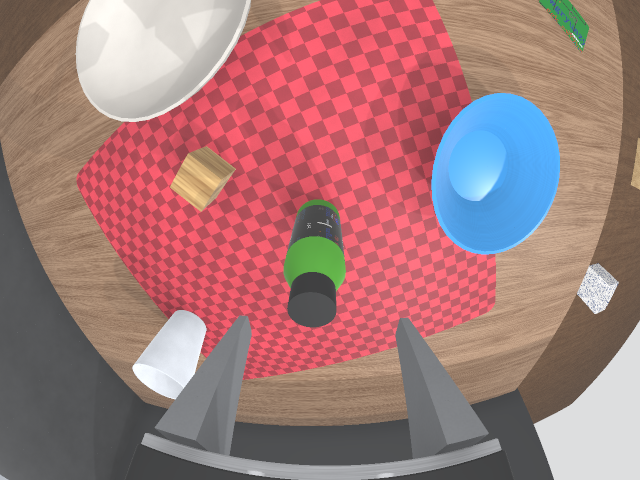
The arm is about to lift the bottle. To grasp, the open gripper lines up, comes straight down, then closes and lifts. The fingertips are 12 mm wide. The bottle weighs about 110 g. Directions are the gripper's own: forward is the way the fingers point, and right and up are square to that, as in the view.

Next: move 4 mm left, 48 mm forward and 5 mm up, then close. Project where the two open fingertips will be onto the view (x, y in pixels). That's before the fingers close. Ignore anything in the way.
(260, 258) and (374, 259)

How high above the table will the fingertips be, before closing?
105 mm

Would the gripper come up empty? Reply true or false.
true
